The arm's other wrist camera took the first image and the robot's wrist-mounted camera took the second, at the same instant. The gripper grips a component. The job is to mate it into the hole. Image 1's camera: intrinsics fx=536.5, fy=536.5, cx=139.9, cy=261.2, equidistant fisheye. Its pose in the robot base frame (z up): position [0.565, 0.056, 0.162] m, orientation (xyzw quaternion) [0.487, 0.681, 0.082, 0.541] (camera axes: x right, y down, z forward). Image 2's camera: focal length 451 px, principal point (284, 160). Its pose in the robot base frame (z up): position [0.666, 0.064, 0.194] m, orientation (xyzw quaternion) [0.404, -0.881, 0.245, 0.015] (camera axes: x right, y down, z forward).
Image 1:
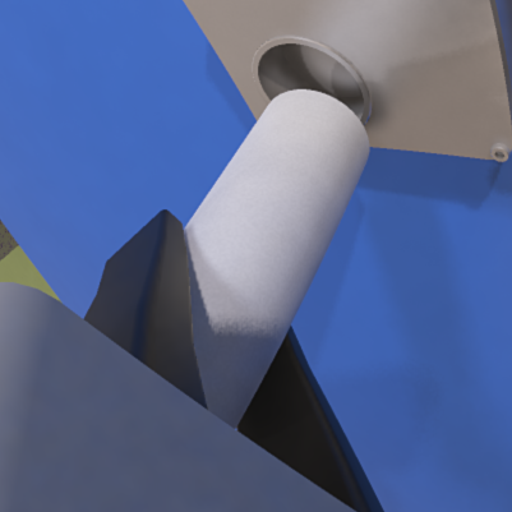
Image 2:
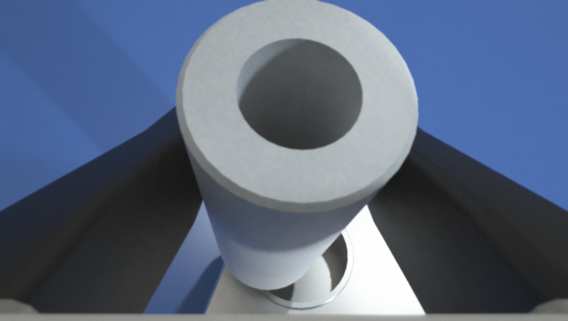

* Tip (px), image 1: (315, 137)
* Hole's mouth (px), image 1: (309, 90)
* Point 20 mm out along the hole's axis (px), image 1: (283, 133)
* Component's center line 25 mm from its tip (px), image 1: (286, 189)
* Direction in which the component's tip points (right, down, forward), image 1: [0.53, -0.74, 0.42]
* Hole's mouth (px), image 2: (299, 253)
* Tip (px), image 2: (268, 238)
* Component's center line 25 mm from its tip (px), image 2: (271, 222)
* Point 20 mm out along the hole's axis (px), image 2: (301, 234)
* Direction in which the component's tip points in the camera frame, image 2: [-0.08, 0.36, 0.93]
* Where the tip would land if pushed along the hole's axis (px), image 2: (269, 247)
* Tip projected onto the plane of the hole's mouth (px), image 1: (326, 117)

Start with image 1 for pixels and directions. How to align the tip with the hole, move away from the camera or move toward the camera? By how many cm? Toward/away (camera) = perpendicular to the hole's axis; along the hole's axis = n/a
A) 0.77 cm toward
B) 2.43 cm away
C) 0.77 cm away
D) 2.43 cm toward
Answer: A

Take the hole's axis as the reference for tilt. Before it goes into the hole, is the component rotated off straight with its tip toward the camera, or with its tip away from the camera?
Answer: It's rotated with its tip away from the camera.

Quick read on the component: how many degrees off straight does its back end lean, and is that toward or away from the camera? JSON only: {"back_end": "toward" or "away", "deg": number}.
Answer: {"back_end": "toward", "deg": 10}

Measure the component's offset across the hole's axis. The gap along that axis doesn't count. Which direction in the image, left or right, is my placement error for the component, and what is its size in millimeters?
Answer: Right, 9.1 mm

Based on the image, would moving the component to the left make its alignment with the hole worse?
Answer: No

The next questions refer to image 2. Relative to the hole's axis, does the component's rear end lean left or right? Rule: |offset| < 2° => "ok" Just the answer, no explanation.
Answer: Right

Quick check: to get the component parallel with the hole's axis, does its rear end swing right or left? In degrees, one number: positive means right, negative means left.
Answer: -4

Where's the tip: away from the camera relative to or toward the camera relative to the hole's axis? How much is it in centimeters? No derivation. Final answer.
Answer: 0.24 cm away

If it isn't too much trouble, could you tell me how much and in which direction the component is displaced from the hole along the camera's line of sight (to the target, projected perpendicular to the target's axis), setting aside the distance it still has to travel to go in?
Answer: 2.4 mm away from the camera
